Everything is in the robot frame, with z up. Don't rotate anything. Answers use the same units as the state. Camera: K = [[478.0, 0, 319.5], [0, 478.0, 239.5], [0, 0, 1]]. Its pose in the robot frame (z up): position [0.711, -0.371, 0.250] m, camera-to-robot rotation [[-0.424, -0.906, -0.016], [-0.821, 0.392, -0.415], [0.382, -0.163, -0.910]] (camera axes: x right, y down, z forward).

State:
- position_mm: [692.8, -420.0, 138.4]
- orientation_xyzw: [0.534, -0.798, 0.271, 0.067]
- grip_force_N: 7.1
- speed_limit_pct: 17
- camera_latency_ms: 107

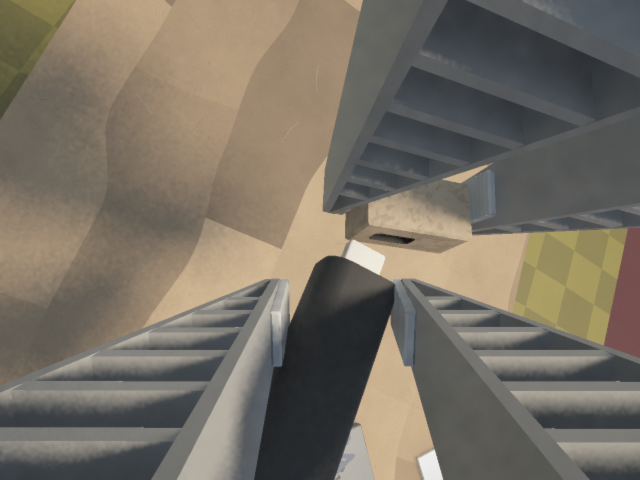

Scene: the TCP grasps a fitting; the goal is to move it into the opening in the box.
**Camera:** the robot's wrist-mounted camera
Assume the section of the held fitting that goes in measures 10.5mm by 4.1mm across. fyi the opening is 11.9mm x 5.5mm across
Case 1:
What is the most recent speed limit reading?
17%
